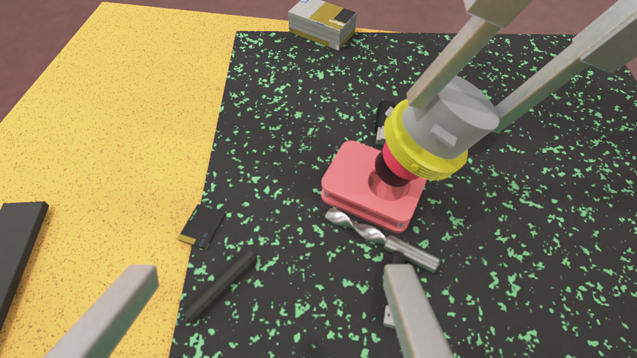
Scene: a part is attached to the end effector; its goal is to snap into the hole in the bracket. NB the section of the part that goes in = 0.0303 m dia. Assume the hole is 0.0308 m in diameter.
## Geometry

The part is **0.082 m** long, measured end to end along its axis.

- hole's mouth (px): (389, 182)
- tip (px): (391, 169)
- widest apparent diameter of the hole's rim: 41 px
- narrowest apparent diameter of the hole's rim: 33 px
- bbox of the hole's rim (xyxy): [369, 166, 409, 199]
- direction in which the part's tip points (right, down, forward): [-0.36, 0.46, 0.81]
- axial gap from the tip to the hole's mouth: 13.6 mm
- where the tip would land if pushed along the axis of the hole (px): (388, 179)
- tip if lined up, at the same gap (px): (392, 172)
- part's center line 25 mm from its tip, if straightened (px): (398, 148)

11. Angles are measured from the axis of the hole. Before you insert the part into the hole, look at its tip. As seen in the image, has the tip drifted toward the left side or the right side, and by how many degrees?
The left side, 21 degrees
